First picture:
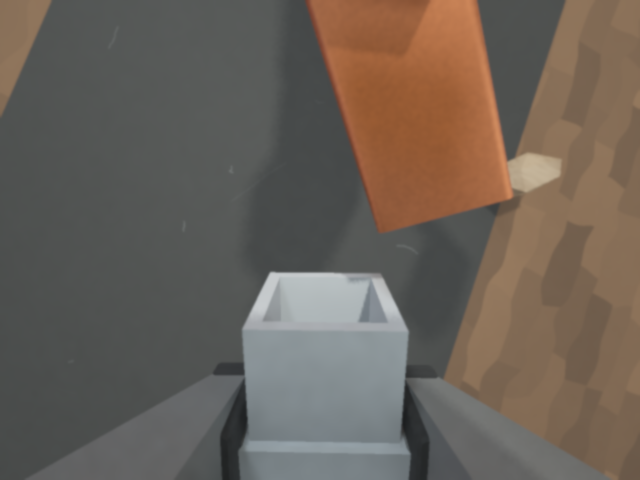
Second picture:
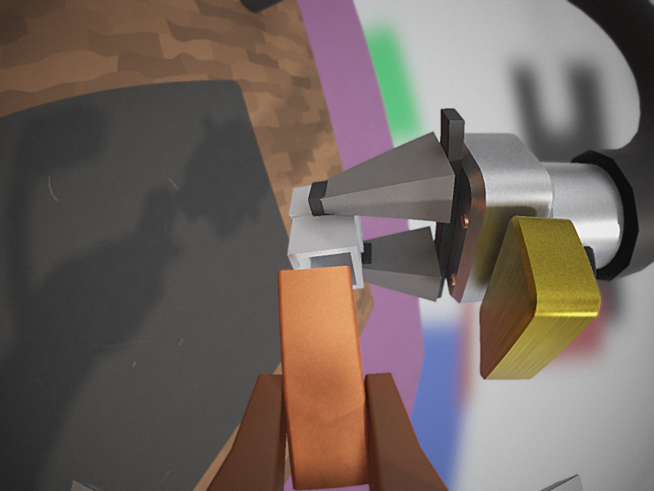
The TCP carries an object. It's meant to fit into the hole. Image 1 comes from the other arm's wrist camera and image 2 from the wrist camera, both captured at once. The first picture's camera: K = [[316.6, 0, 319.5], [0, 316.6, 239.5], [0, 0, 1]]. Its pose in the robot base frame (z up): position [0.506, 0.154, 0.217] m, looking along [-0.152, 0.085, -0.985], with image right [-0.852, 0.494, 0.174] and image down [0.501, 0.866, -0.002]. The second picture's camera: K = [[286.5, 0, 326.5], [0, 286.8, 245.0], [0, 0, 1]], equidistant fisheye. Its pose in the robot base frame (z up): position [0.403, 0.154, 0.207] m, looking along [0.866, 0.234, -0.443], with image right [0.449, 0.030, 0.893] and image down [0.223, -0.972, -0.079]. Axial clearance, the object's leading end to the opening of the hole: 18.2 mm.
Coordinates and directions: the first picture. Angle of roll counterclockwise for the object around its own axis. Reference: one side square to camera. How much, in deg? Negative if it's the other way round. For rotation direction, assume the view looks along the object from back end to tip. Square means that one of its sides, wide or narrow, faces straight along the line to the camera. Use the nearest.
4
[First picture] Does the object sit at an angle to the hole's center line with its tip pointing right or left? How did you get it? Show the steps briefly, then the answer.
Tip at [433, 201]
30 mm back along its center line: [386, 18]
If it were straight, that would be at [451, 8]
The difference has a component of 65.8 px left
At about 6.75 px/mm, that's 65.8 / 6.75 = 9.7 mm
Its back end leans asin(9.7 / 30) = 19° that way, so its tip points right
Answer: Right
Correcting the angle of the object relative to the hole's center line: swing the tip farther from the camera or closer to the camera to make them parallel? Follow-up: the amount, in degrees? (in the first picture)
Closer, 5 deg
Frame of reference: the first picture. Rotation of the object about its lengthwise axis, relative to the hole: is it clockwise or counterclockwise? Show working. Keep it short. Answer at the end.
Across its tip, its midline runs from [378, 217] to [494, 184]
Matched to the hole, that would run from [379, 220] to [489, 183]
So it's rolled about 11° clockwise
Answer: Clockwise
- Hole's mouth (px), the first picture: [325, 296]
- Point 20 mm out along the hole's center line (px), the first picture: [325, 191]
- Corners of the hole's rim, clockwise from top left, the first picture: [279, 276], [370, 277], [388, 322], [262, 321]
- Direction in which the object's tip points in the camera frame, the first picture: [0.33, 0.91, 0.26]
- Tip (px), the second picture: [314, 280]
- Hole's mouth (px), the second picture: [328, 272]
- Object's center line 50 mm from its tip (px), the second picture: [329, 450]
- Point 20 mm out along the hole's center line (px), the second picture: [327, 317]
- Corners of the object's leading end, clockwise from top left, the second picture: [276, 270], [350, 265], [345, 287], [285, 291]
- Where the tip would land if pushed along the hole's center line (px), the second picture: [316, 237]
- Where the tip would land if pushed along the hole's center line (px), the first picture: [425, 296]
